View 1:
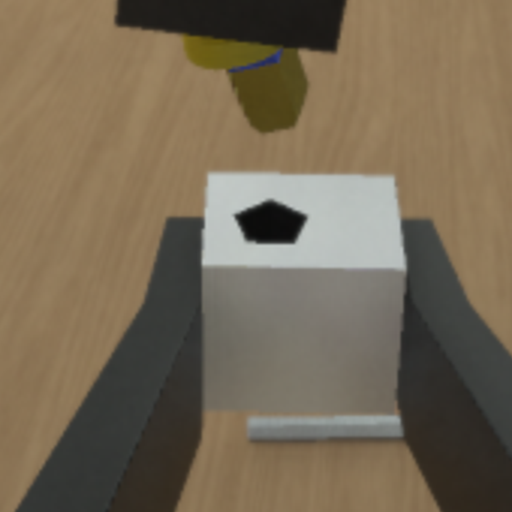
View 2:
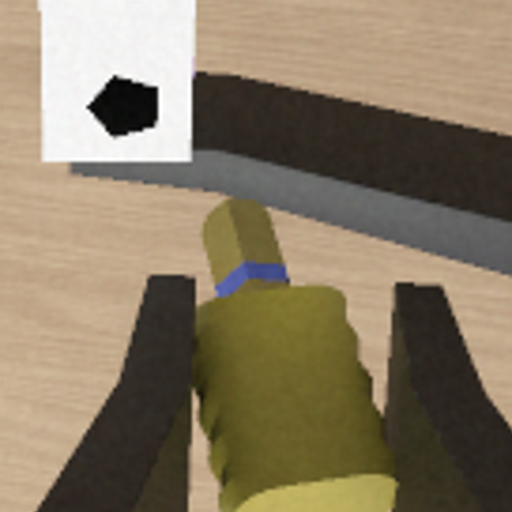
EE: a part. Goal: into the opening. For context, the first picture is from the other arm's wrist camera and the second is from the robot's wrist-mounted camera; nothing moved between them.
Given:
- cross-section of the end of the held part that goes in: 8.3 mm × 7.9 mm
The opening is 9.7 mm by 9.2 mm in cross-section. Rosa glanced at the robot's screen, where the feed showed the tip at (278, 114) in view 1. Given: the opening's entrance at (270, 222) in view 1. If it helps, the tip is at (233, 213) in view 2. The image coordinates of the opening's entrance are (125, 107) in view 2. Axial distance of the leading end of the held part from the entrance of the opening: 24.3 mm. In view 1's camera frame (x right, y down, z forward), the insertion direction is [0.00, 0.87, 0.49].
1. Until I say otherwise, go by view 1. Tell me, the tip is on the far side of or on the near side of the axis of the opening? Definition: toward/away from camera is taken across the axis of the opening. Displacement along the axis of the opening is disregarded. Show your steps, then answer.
View 1: tip at (278, 114), opening at (270, 222)
View 2: tip at (233, 213), opening at (125, 107)
Let g be the gap along the axis, d the offset away from view 1's camera, and s the offset to the right in view 1
s ≈ 0.6 mm
In view 1 it looks 11.8 mm out along the axis: 0.79 g + 0.61 d = 11.8
In view 2 it looks 12.2 mm across the axis (right is positive): -1.0 d + 0.04 s = 12.2
Solving: g = 24.3 mm, d = -12.2 mm
Answer: Near side

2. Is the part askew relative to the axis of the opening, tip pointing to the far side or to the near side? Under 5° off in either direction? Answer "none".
Far side
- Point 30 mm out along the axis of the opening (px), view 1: (274, 16)
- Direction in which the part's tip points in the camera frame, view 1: [0.28, 0.75, 0.60]
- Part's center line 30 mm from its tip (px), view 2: (294, 431)
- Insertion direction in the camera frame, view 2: [-0.05, -0.50, 0.87]
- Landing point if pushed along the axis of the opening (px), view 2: (220, 103)
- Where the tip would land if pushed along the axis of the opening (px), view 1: (274, 286)

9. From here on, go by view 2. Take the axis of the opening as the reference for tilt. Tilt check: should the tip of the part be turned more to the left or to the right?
right

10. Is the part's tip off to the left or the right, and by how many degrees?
The left, 8°
